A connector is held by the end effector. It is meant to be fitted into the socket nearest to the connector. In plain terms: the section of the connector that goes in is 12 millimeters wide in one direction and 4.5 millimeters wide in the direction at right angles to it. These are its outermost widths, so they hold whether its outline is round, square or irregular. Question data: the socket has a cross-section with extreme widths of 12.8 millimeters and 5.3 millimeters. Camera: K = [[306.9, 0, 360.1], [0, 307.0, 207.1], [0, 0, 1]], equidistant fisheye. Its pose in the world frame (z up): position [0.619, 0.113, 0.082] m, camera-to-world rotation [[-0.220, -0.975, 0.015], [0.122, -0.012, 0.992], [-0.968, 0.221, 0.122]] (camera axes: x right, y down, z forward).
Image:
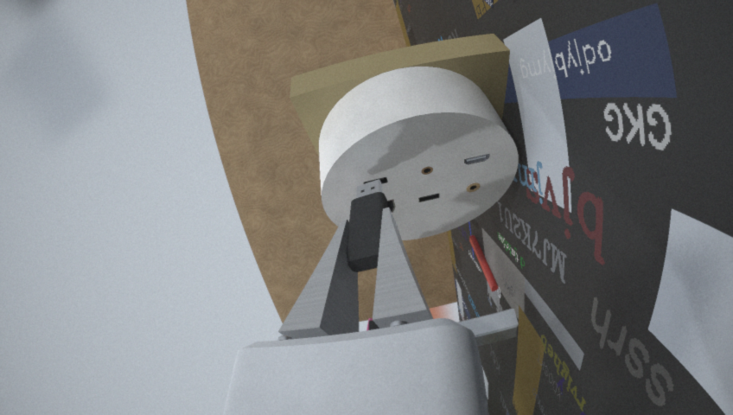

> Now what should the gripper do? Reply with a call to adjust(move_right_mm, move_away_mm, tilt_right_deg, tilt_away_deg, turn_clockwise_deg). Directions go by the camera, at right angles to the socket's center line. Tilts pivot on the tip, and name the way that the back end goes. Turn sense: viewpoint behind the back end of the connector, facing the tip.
adjust(3.4, 8.3, 7, 16, 10)

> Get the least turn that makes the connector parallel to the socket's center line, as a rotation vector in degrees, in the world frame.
[3, -5, -16]

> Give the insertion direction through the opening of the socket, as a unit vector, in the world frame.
[0.84, 0.54, 0.00]

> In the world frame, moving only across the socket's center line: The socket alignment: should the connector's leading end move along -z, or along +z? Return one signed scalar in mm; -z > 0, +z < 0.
2.7

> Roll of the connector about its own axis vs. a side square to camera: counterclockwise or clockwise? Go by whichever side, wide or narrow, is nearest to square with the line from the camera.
counterclockwise
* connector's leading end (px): [369, 185]
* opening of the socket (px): [375, 182]
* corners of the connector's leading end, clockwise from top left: [356, 185], [379, 178], [382, 185], [360, 192]
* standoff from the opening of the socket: 7.8 mm
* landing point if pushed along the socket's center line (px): [367, 173]
